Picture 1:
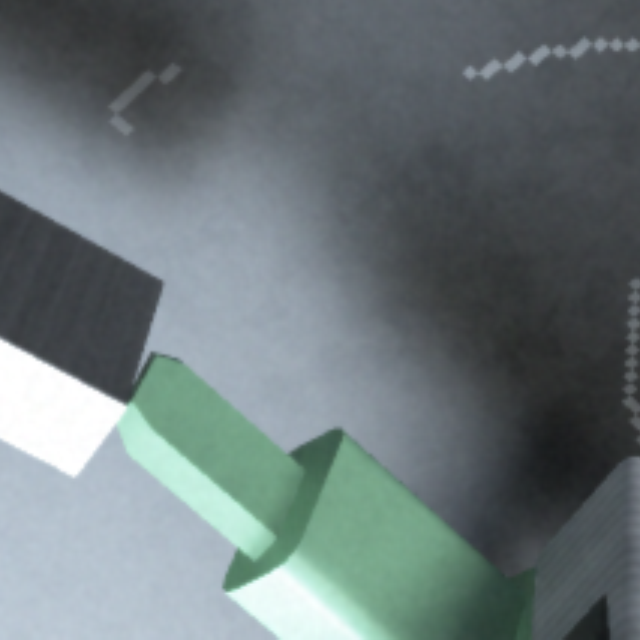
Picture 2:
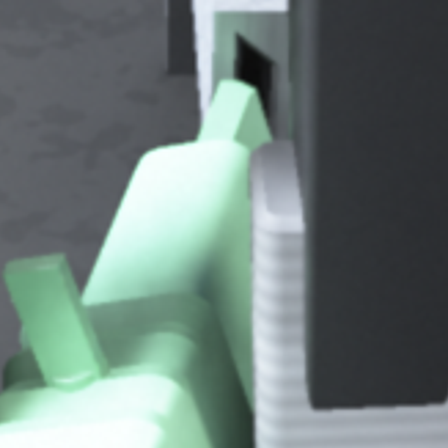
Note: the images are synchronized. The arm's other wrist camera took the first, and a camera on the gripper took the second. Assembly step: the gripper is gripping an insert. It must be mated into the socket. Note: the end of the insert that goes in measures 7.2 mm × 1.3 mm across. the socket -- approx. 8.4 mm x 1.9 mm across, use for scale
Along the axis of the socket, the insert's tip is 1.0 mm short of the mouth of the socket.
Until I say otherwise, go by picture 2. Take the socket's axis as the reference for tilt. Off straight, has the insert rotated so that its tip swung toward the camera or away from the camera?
Away from the camera

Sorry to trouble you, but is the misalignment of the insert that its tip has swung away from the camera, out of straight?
Yes

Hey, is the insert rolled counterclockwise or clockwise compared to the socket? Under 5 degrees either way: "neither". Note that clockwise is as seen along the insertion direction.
Counterclockwise

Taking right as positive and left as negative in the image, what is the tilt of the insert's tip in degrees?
14°

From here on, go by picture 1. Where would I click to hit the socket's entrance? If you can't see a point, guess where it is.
(122, 374)

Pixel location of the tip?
(138, 381)

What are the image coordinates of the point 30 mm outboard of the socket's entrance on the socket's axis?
(556, 607)

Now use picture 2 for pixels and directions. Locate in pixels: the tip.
(256, 117)

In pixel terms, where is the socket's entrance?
(254, 106)

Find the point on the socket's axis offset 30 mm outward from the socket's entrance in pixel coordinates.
(289, 429)

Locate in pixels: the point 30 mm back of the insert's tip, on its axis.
(141, 433)

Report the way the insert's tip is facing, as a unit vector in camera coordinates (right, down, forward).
[0.22, -0.58, 0.78]

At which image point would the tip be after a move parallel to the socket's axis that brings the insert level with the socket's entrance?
(255, 108)

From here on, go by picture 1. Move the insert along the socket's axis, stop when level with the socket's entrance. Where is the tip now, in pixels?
(122, 372)
